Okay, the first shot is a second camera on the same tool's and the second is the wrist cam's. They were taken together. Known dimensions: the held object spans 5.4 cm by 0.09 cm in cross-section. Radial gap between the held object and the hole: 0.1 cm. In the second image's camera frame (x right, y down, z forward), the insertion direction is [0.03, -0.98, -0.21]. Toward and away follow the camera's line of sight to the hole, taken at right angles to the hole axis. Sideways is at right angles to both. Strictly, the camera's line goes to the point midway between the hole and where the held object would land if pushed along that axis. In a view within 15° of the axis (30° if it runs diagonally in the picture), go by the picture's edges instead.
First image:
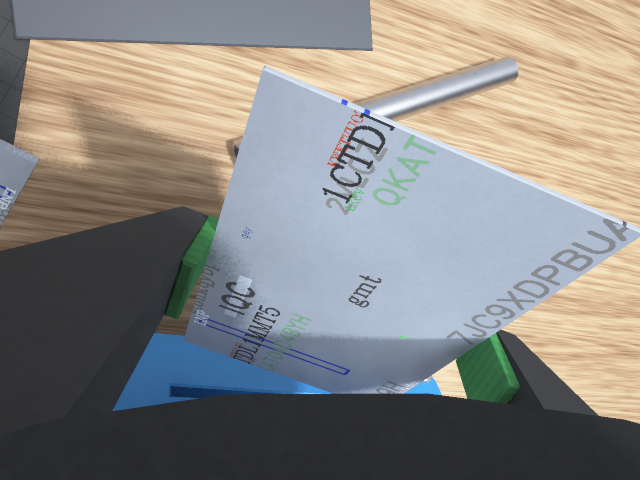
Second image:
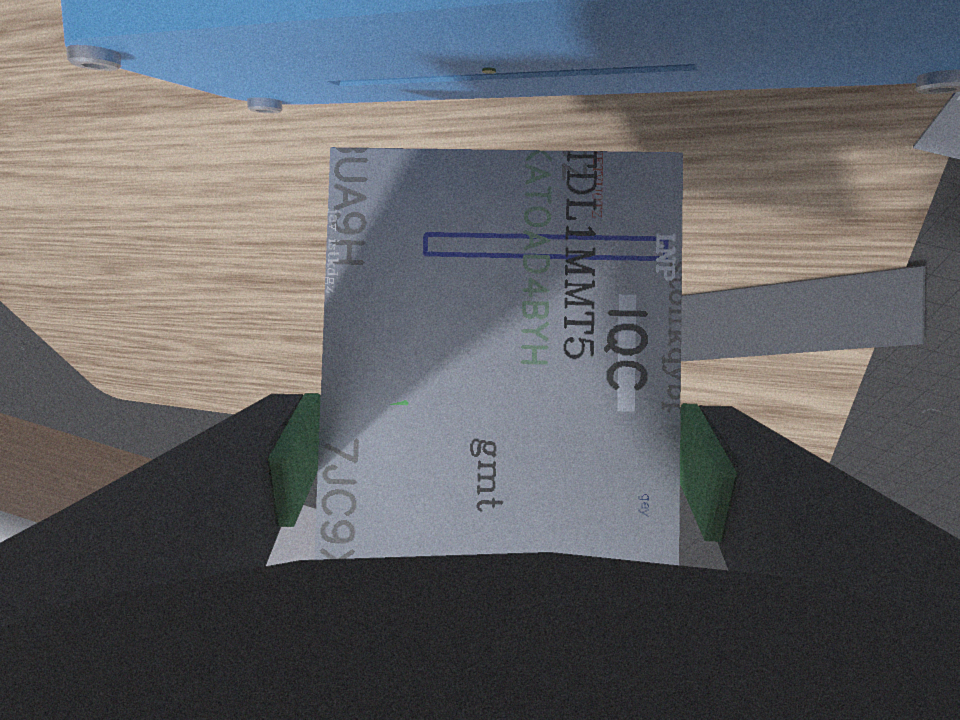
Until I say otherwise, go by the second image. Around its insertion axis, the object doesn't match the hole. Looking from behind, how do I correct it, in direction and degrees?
Counter-clockwise by 17°
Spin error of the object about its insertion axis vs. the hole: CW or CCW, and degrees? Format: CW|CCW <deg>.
CW 17
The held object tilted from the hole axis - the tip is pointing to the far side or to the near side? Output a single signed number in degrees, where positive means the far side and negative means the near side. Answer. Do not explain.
15
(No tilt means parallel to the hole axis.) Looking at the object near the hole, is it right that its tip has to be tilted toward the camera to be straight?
Yes
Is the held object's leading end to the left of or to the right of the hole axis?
Right
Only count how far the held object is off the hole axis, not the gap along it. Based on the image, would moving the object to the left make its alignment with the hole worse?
No
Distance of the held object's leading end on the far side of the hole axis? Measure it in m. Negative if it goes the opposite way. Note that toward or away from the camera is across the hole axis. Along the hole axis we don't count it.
-0.0004
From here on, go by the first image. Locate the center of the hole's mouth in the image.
[276, 397]
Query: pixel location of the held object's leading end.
[284, 374]
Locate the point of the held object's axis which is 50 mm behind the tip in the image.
[357, 285]
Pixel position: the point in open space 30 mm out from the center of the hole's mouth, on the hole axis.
[317, 330]
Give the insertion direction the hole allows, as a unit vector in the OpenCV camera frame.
[-0.37, 0.71, 0.60]
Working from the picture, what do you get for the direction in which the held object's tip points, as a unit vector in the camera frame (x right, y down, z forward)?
[-0.32, 0.53, 0.78]
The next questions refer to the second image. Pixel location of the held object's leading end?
[505, 150]
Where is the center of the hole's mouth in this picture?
[498, 76]
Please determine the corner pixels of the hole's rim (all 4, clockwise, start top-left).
[331, 81], [694, 64], [694, 69], [340, 85]
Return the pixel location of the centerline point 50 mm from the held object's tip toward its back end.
[497, 477]
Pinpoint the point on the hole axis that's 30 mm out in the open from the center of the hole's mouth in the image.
[491, 275]
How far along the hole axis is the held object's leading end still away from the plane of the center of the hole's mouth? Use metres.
0.0107 m
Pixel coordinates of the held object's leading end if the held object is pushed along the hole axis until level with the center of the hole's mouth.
[507, 75]
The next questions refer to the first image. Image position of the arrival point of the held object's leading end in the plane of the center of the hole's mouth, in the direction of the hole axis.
[271, 396]
